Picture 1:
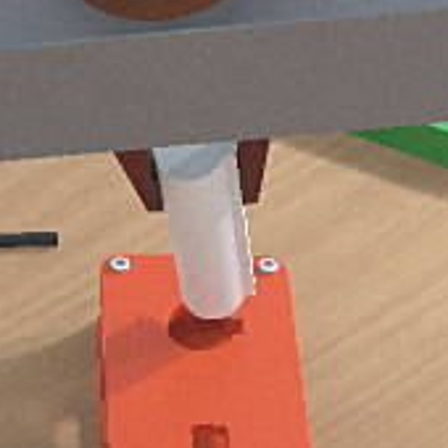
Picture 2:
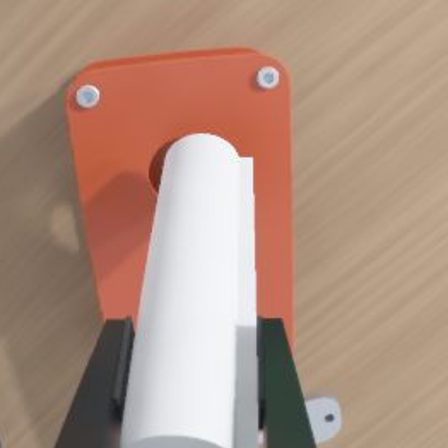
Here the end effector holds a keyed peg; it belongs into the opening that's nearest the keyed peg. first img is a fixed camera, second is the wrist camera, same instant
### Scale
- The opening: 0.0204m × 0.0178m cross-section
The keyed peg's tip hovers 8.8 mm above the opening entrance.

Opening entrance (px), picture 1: [199, 325]
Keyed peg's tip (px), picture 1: [213, 291]
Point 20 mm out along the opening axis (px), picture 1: [205, 272]
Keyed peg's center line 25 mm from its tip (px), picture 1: [205, 246]
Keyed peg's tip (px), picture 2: [202, 166]
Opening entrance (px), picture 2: [185, 174]
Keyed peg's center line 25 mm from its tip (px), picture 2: [195, 237]
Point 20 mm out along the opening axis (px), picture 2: [194, 201]
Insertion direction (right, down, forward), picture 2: [-0.18, -0.57, 0.80]
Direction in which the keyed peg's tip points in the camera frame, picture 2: [0.00, -0.79, 0.61]
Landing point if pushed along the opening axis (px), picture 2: [197, 156]
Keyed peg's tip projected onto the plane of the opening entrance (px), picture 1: [210, 314]
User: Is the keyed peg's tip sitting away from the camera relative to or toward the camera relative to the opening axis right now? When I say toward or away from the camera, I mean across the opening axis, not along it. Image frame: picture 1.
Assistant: Away
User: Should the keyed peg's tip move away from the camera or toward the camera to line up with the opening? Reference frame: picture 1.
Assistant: Toward
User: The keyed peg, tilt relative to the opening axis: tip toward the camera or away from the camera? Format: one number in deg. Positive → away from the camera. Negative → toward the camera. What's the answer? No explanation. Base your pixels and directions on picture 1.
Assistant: 18.1
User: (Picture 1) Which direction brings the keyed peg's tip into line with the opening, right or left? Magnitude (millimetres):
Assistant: Left, 2.5 mm
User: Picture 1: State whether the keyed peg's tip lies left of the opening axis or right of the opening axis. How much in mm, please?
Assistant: Right, 2.5 mm
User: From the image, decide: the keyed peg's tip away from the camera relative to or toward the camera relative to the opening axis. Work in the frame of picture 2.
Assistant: Toward
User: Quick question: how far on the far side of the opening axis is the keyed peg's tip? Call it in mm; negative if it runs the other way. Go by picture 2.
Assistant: -3.2
